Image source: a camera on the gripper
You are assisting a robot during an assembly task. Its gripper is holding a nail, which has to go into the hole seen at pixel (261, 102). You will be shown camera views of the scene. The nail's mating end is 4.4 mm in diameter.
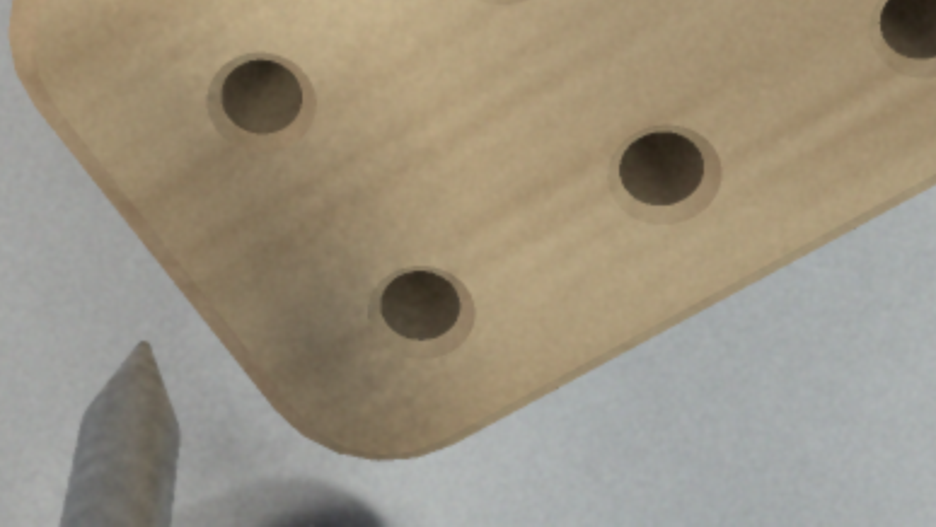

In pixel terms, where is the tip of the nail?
(143, 347)

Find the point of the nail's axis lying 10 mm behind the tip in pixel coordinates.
(121, 484)

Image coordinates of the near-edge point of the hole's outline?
(265, 65)

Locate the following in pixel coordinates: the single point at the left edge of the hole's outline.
(220, 98)

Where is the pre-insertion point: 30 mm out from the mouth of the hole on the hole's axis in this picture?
(244, 418)

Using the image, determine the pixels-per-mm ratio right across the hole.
17.3

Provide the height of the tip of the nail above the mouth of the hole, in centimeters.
2.02

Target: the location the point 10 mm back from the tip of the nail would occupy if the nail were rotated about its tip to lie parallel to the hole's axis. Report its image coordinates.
(121, 484)

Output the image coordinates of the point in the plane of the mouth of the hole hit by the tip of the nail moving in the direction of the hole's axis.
(174, 152)

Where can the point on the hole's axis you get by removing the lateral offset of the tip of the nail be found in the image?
(251, 289)

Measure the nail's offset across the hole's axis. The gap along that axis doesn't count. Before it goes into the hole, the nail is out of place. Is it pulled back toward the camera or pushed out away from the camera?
Pushed out

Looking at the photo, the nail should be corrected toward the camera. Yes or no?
Yes

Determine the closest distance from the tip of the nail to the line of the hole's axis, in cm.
0.60
